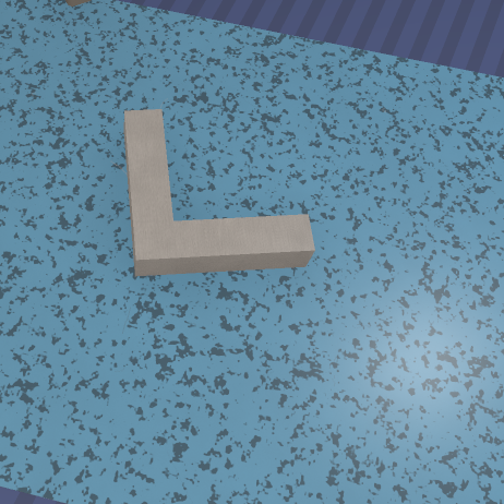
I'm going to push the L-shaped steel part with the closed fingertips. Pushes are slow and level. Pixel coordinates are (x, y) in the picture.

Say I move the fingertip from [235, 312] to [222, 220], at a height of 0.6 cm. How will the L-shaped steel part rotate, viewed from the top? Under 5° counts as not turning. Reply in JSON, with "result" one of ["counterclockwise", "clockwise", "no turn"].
{"result": "counterclockwise"}
